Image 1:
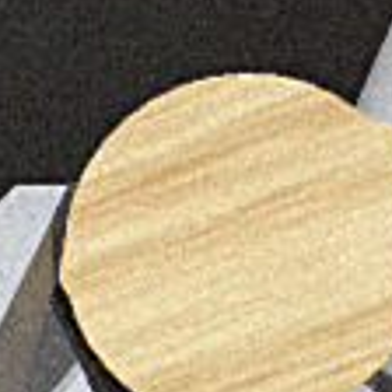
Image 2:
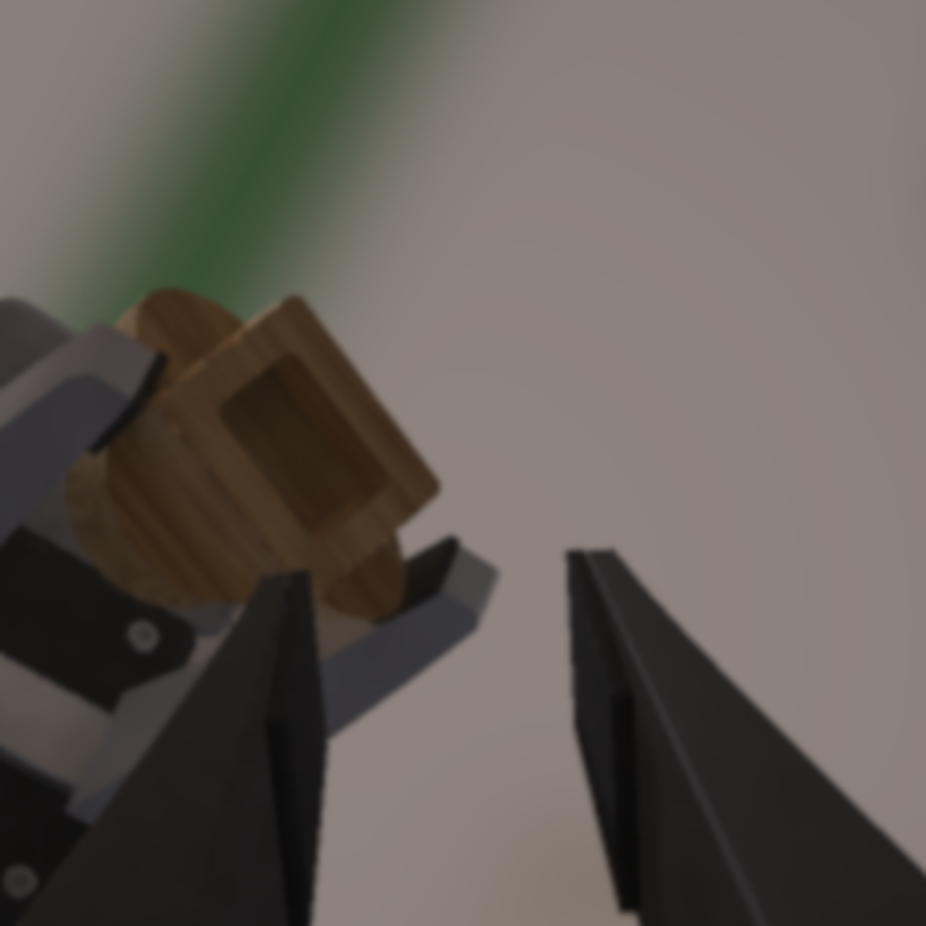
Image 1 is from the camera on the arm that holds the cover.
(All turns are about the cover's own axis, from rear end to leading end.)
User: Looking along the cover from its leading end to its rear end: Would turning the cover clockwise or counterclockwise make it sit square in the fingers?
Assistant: counterclockwise
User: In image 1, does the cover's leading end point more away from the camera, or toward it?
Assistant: away
